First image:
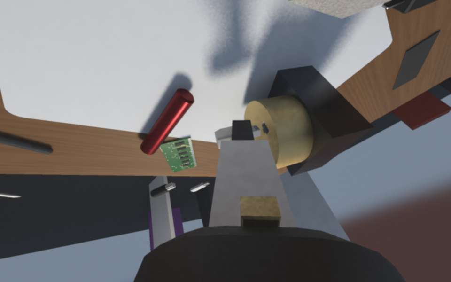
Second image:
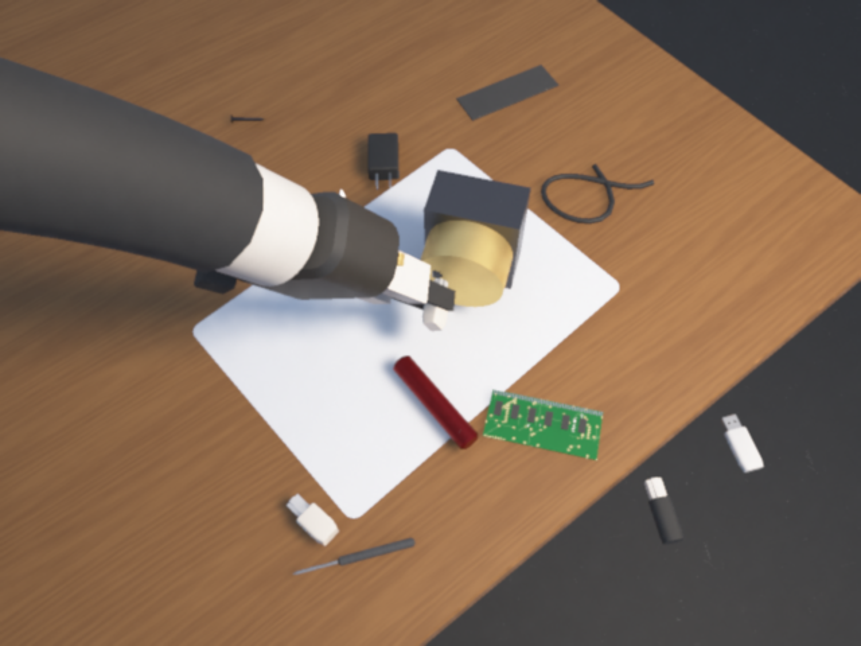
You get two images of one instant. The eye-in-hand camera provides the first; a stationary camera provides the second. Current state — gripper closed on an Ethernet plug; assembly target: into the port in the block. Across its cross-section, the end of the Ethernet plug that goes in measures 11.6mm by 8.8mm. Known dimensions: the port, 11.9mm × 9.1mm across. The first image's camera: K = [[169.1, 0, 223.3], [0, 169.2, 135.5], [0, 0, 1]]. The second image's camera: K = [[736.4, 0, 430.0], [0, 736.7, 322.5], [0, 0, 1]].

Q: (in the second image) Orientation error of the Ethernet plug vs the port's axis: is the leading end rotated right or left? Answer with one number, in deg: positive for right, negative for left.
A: -6

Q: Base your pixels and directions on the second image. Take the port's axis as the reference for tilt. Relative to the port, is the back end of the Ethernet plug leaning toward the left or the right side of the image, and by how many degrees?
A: Toward the right side, 6 degrees

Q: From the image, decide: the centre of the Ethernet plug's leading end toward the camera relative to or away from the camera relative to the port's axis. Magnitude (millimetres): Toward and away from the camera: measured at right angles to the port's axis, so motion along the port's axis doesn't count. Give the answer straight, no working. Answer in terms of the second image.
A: away, 1.5 mm

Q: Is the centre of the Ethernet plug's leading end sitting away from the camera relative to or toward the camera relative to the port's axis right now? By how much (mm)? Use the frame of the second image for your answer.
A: away, 1.5 mm

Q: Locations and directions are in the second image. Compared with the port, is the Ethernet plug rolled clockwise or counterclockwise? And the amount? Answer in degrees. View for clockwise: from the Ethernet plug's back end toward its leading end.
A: counterclockwise, 28°

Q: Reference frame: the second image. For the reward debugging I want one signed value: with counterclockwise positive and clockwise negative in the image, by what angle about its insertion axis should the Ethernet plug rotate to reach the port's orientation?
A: -28°
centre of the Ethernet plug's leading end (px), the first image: (258, 130)
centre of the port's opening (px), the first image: (265, 127)
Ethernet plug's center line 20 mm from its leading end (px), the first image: (239, 134)
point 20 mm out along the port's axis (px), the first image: (245, 132)
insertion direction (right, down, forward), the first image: [0.95, -0.21, 0.23]
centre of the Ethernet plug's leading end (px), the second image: (441, 281)
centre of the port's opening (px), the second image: (436, 274)
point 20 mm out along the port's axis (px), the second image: (429, 294)
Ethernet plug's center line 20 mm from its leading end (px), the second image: (437, 302)
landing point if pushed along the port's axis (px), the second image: (442, 277)
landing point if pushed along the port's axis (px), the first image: (262, 129)
